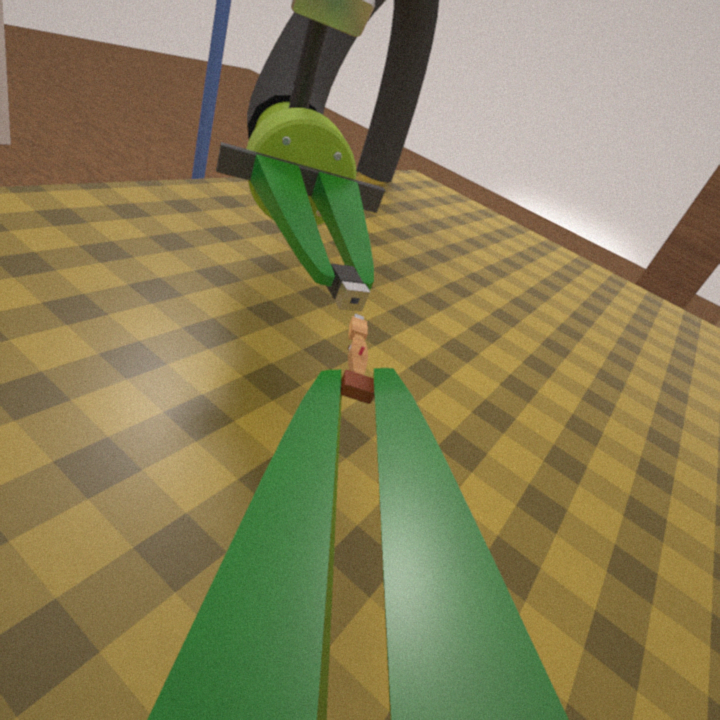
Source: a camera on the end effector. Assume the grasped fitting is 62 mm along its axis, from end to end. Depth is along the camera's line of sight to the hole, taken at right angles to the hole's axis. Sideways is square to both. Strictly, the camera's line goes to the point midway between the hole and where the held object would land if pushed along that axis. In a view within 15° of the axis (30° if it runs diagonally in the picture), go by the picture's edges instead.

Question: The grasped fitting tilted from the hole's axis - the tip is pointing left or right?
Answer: right
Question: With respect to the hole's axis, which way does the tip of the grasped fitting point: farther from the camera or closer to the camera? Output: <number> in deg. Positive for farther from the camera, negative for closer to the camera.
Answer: 23
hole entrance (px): (354, 300)
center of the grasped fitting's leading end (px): (358, 317)
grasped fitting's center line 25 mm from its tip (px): (357, 343)
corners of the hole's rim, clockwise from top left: (351, 297), (360, 298), (357, 304), (349, 303)
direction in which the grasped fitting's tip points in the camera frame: [0.00, -0.49, 0.87]
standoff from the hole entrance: 11.6 mm
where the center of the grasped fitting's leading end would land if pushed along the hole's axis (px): (348, 302)
